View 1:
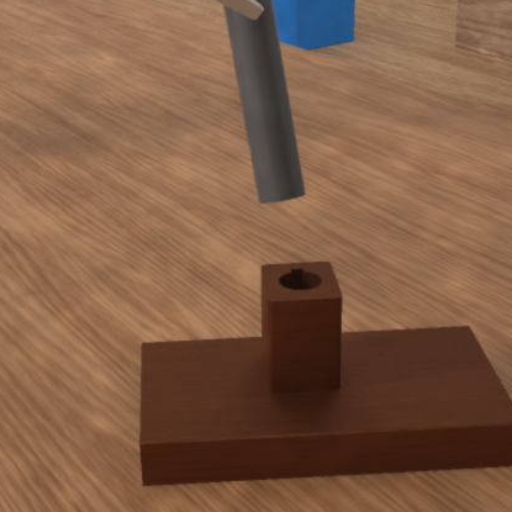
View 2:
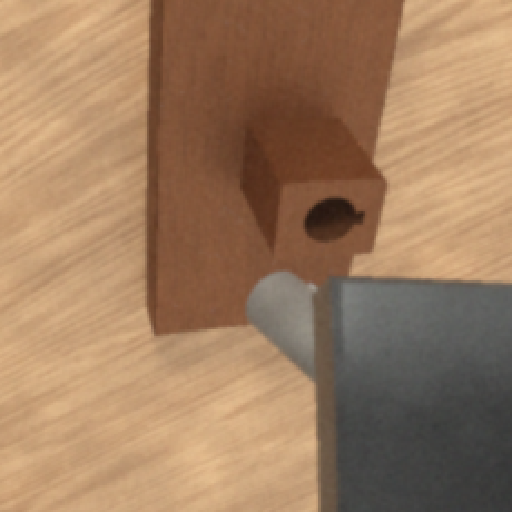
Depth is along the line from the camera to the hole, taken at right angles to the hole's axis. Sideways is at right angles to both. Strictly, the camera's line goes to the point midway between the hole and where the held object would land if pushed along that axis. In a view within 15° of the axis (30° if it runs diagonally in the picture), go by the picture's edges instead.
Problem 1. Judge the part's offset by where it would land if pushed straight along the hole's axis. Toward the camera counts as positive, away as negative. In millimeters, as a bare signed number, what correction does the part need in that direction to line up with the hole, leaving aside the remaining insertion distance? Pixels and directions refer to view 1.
-31

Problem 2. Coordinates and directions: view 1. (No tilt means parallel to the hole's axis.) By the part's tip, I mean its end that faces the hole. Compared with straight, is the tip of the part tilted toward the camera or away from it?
The tip is tilted 15° toward the camera.

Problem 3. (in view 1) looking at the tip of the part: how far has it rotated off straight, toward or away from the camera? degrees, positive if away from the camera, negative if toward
-15°

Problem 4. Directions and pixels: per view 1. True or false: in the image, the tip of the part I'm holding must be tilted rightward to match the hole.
False

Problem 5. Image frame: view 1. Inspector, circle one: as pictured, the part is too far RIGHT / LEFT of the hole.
Left

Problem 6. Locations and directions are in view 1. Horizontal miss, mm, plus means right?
-6 mm
